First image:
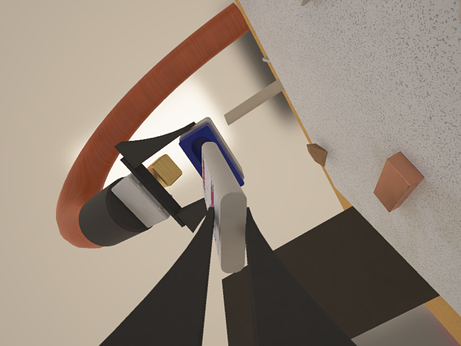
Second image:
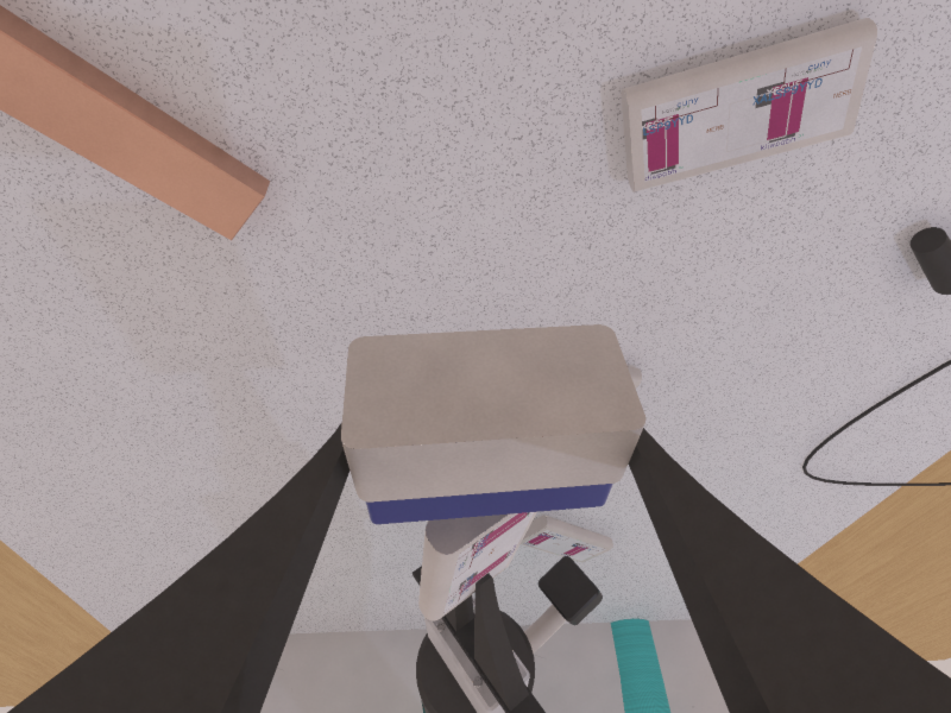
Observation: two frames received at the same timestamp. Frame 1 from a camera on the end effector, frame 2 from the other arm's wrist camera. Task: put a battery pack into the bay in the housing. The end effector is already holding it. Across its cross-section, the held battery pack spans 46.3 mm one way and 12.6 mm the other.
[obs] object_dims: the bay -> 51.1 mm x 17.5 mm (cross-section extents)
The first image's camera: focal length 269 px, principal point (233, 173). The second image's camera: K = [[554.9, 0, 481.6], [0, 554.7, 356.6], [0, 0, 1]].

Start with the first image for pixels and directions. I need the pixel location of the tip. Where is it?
(210, 169)
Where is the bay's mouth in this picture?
(212, 164)
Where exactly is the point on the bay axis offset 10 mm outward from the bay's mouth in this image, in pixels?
(212, 168)
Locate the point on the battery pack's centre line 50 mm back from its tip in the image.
(219, 196)
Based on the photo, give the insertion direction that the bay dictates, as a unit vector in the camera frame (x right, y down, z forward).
[-0.07, -0.35, 0.93]
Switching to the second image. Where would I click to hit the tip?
(492, 500)
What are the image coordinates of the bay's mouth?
(485, 467)
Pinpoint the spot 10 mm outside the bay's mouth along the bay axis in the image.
(484, 484)
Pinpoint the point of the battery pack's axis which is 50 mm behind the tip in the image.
(476, 550)
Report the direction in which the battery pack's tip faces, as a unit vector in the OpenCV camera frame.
[0.11, -0.59, -0.80]
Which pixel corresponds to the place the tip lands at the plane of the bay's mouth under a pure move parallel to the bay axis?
(495, 467)
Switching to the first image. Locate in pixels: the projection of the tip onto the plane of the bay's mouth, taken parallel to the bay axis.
(210, 162)
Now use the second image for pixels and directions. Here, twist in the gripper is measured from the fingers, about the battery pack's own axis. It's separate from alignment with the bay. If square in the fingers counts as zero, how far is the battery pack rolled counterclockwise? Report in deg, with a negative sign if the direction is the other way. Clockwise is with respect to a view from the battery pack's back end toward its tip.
0
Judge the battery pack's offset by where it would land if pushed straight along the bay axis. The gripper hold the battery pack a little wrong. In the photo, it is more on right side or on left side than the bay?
Right side
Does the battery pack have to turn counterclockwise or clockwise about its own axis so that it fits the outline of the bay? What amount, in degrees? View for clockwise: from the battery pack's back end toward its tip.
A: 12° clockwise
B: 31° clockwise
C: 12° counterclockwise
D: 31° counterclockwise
D
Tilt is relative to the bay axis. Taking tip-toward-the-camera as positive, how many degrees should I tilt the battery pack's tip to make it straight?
-6 degrees
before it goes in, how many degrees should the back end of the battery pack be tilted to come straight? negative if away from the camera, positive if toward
+6°
